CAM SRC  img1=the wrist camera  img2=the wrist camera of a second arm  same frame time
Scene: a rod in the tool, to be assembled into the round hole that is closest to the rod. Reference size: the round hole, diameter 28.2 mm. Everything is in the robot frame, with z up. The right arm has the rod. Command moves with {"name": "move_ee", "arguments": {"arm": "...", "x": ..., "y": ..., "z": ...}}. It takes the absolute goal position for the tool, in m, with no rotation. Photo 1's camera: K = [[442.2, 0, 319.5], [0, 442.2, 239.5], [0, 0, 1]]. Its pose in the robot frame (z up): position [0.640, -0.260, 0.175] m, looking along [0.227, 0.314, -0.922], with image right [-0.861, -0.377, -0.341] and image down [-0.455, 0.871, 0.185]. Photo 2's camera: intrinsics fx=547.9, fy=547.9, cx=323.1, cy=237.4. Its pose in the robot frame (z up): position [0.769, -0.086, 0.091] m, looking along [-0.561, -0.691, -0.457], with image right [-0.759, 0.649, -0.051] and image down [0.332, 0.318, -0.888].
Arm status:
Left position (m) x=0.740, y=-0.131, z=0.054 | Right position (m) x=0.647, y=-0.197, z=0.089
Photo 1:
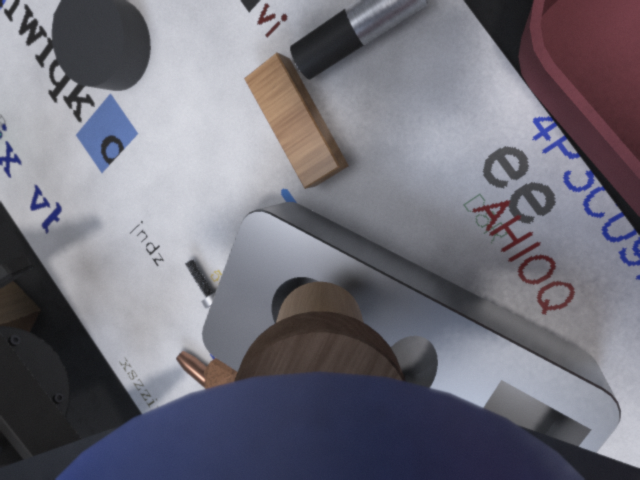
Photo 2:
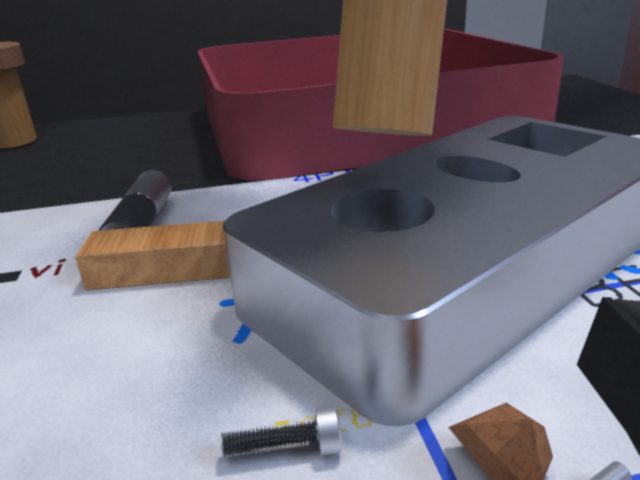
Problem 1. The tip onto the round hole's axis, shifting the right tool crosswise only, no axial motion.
{"name": "move_ee", "arguments": {"arm": "right", "x": 0.656, "y": -0.188, "z": 0.089}}
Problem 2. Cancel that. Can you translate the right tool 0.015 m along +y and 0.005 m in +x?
{"name": "move_ee", "arguments": {"arm": "right", "x": 0.652, "y": -0.182, "z": 0.089}}
